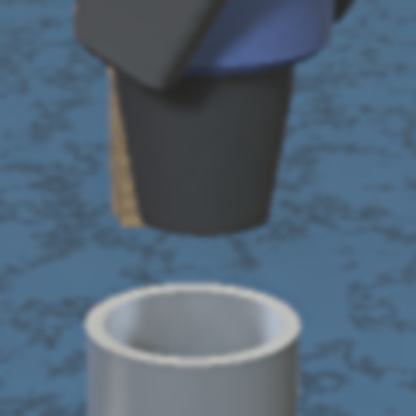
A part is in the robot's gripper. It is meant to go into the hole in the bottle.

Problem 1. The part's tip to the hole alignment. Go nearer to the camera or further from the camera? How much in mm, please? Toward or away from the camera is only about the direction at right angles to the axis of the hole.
further, 0.6 mm
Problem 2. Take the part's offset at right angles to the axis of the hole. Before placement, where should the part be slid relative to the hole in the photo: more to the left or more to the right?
It should be slid more to the left.
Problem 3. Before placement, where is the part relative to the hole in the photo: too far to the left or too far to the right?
It's too far to the right.
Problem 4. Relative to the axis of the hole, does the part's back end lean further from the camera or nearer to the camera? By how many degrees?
0 deg
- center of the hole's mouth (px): (193, 322)
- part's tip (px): (203, 214)
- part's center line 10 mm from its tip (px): (204, 112)
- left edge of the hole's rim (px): (103, 322)
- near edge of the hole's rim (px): (192, 357)
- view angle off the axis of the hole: 68 deg
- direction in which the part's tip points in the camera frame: [-0.01, 0.90, 0.44]
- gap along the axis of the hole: 11.4 mm
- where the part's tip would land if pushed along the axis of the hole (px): (203, 325)
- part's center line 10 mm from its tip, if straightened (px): (204, 112)
